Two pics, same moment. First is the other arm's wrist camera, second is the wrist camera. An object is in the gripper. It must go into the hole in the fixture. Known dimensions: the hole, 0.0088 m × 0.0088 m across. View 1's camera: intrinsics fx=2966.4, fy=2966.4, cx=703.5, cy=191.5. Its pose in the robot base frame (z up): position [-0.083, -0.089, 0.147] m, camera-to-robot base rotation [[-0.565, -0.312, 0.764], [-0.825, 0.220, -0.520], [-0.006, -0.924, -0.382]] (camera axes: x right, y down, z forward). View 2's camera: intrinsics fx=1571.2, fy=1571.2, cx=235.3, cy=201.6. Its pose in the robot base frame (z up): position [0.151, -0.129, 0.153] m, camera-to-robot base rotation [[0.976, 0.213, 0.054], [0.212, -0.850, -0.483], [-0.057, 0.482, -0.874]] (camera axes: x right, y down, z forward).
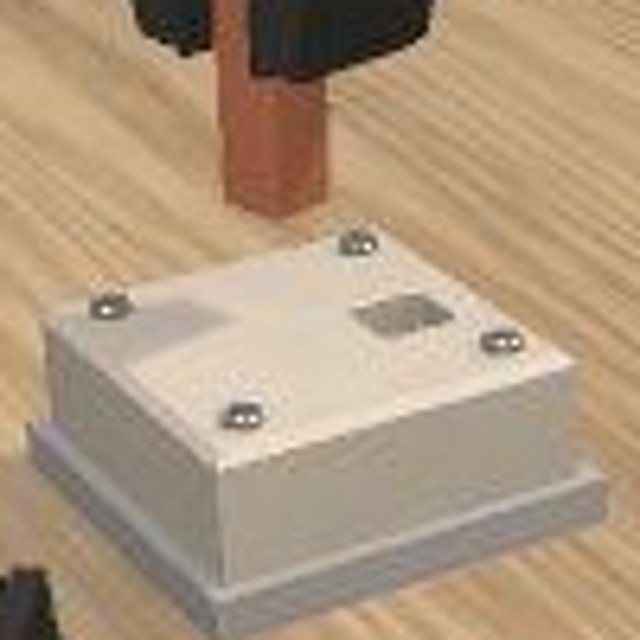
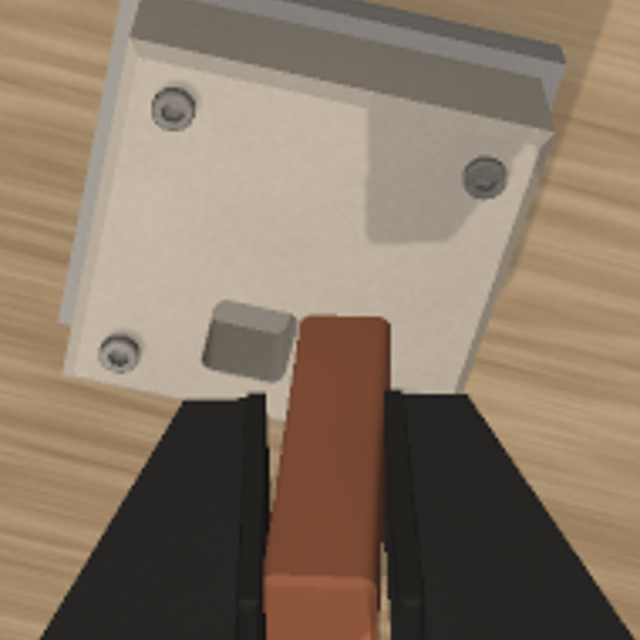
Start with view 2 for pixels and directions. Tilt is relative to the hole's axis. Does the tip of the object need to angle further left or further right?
Further left
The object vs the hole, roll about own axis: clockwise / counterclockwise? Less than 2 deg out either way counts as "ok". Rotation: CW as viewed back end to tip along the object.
Counterclockwise
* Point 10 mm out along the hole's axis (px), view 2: (244, 400)
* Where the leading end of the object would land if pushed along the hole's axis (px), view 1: (284, 310)
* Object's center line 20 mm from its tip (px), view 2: (332, 484)
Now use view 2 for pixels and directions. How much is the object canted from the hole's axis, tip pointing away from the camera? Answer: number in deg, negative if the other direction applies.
1
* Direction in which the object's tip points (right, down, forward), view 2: [0.11, -0.46, 0.88]
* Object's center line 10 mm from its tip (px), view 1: (273, 111)
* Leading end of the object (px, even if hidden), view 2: (345, 351)
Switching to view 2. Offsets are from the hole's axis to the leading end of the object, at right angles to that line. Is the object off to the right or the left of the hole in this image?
The right
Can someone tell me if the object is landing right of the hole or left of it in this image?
It's landing right of it.
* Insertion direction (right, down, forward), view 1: [0.01, 0.92, 0.38]
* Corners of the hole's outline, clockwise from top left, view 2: (217, 298), (301, 316), (281, 385), (199, 367)
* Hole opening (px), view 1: (401, 314)
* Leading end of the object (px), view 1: (277, 201)
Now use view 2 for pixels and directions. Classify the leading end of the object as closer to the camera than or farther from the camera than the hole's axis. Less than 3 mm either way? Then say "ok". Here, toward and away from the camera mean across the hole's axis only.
Closer
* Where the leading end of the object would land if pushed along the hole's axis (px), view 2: (345, 282)
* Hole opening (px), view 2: (249, 342)
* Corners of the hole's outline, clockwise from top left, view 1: (343, 309), (418, 289), (459, 318), (384, 339)
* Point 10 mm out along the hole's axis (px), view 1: (397, 225)
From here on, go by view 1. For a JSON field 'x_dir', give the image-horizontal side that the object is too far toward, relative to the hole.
left
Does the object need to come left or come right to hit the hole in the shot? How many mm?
Right, 12.0 mm
